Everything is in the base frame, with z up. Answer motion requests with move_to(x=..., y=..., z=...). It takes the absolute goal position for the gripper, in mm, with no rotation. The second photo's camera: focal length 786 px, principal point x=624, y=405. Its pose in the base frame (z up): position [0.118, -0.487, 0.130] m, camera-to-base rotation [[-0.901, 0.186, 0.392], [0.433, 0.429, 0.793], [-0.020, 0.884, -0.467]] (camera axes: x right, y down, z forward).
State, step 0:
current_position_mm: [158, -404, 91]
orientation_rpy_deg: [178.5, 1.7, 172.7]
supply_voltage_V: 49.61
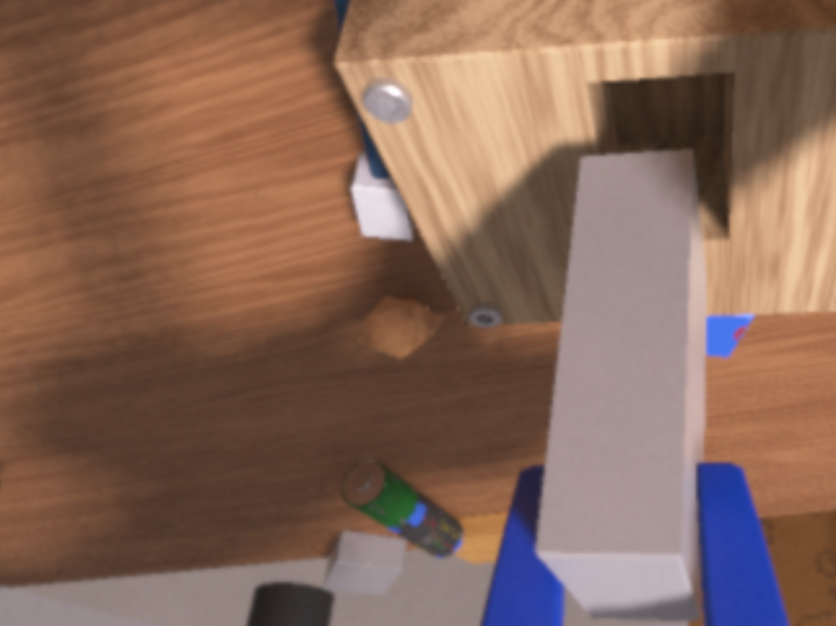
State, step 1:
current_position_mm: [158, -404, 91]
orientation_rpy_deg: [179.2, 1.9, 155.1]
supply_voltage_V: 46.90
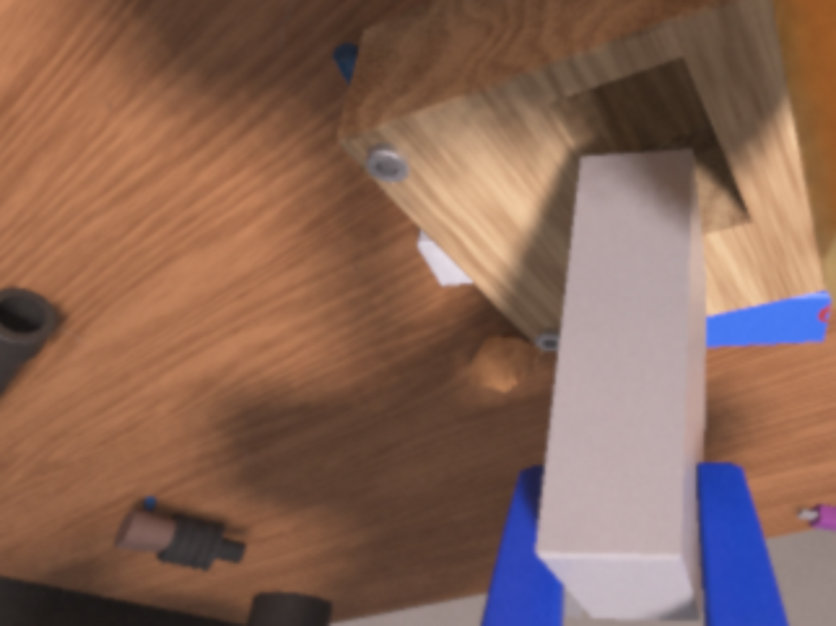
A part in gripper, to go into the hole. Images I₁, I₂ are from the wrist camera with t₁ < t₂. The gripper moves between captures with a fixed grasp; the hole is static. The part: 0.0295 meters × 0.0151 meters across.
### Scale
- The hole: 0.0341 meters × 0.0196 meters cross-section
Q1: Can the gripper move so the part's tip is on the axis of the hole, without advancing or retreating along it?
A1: move_to(x=155, y=-407, z=91)
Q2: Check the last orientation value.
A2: [179.2, 1.9, 155.1]
